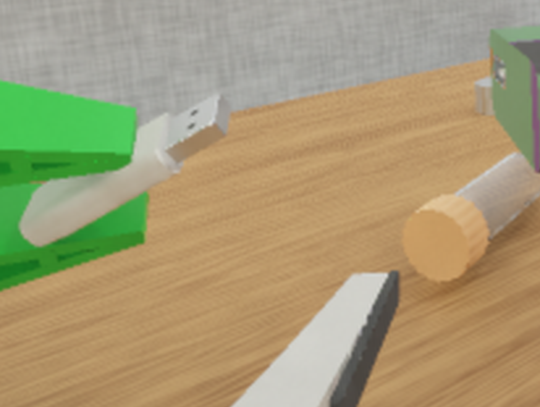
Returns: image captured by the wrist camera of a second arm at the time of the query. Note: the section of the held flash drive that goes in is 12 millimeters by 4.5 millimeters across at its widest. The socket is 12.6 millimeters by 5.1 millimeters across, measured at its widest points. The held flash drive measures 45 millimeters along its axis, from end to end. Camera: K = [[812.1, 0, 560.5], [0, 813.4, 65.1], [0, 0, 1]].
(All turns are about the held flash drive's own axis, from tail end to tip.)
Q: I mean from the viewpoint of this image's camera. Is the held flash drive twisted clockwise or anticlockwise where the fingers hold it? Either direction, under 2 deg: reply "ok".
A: clockwise
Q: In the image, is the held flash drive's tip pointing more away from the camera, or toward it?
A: toward
